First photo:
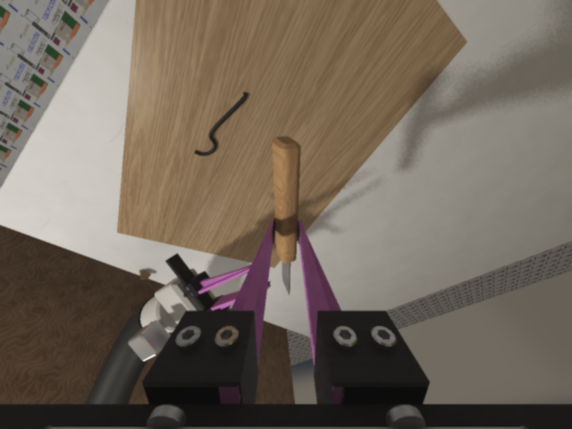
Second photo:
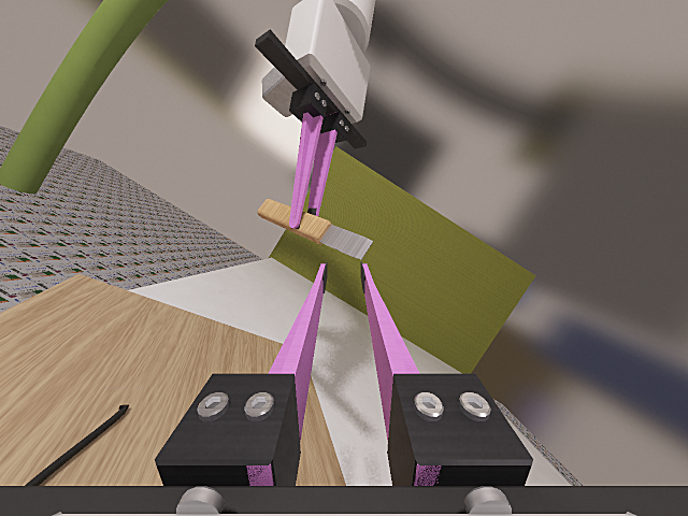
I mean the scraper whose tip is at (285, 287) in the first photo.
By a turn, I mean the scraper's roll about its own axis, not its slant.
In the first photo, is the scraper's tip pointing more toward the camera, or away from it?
away
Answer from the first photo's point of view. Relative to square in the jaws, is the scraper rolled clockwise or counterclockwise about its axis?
counterclockwise
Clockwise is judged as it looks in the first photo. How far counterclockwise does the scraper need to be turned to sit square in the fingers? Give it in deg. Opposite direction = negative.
-20
